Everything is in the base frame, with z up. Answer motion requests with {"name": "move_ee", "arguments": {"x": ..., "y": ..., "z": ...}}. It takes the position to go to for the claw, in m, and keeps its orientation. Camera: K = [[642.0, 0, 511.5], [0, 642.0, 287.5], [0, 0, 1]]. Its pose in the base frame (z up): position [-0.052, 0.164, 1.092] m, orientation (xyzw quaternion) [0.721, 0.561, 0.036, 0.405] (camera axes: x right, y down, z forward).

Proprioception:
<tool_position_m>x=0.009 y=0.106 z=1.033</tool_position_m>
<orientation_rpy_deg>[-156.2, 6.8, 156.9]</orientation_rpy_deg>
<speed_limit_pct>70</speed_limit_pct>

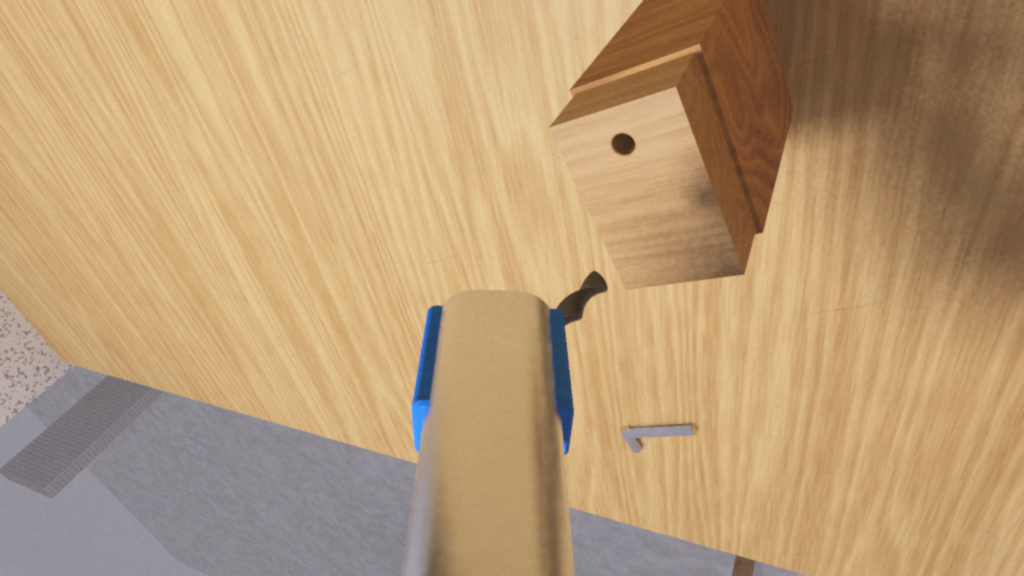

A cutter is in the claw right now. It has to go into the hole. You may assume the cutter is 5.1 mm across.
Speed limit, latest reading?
70%
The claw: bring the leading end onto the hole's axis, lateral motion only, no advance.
{"name": "move_ee", "arguments": {"x": -0.005, "y": 0.105, "z": 1.033}}
